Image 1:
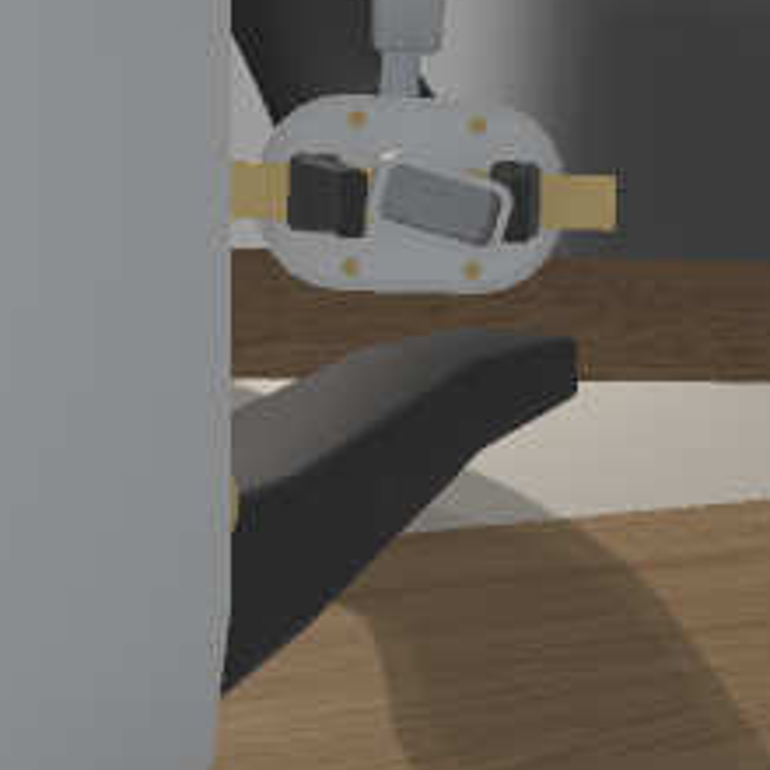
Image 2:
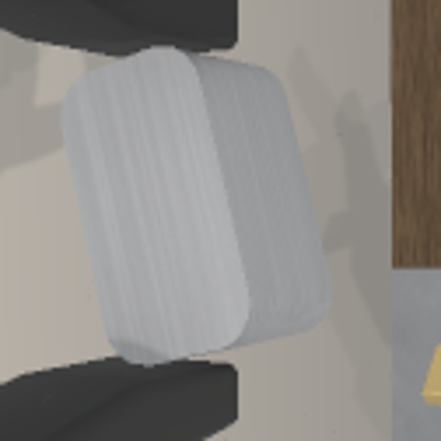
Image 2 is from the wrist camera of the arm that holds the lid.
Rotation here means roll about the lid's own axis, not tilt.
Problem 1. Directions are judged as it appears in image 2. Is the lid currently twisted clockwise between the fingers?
no
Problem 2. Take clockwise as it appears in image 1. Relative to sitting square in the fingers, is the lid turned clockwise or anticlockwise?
clockwise
